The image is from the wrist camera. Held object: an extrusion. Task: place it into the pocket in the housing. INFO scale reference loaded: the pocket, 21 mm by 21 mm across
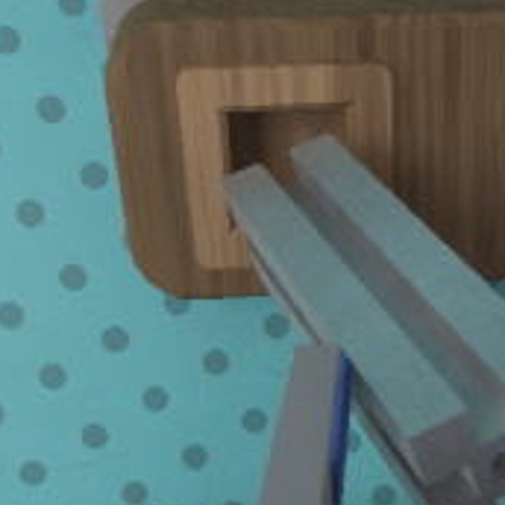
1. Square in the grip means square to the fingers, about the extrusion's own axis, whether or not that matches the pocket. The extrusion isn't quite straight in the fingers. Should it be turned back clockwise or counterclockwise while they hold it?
It should be turned back clockwise, 17 degrees.
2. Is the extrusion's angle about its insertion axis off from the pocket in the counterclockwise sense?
Yes.
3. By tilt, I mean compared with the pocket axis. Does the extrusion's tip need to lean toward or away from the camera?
It needs to lean away from the camera.
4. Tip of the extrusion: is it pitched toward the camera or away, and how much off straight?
Toward, 2°
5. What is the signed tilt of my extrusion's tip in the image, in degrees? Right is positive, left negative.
-13°
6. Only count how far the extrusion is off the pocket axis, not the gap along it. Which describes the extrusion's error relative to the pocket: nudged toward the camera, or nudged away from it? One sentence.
It's nudged away from the camera.
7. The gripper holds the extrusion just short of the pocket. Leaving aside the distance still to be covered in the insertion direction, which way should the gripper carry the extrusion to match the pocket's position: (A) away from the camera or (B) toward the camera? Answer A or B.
B
